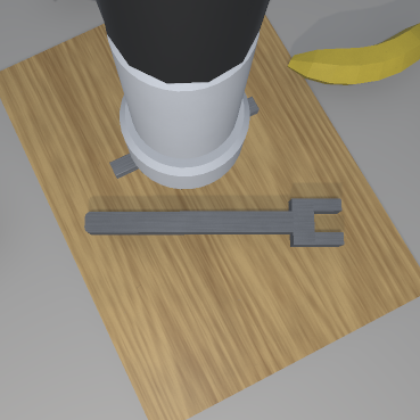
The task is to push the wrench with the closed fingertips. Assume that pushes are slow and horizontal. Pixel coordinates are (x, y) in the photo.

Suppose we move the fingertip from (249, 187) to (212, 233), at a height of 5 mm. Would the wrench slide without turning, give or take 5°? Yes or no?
Yes
